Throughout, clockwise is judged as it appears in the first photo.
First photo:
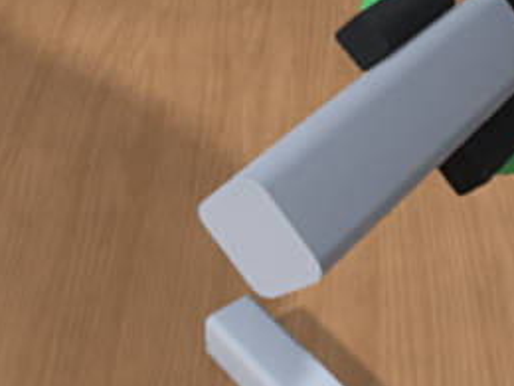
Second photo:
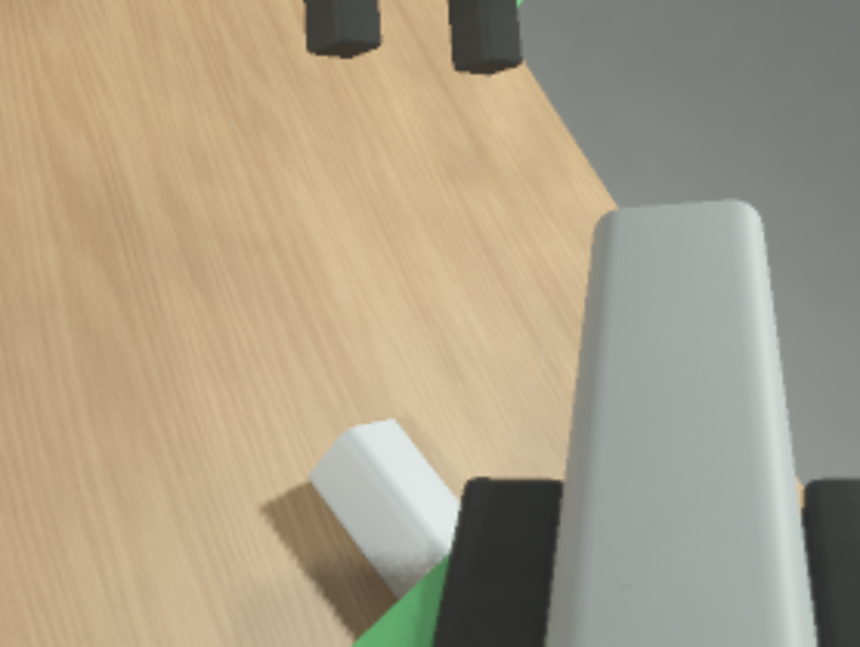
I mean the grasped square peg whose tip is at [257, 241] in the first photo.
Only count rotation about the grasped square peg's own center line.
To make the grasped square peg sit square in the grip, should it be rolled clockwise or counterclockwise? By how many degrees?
5° counterclockwise
